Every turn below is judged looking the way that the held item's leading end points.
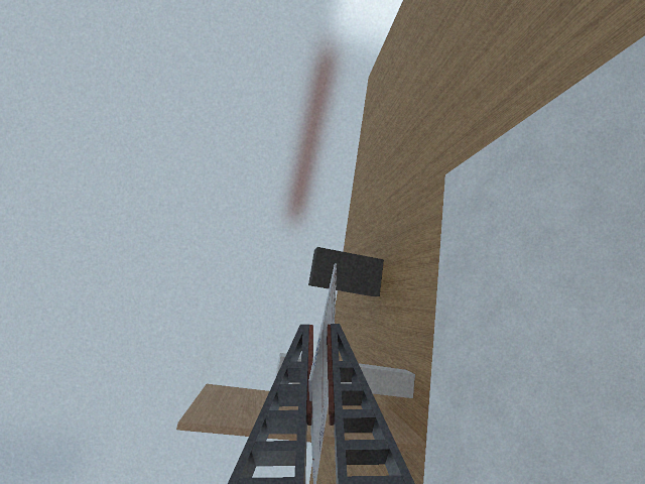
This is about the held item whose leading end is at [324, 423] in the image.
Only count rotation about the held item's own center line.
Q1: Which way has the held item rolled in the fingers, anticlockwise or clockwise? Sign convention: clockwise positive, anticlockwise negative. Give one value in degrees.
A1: 10
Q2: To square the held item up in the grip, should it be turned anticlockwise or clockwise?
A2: anticlockwise
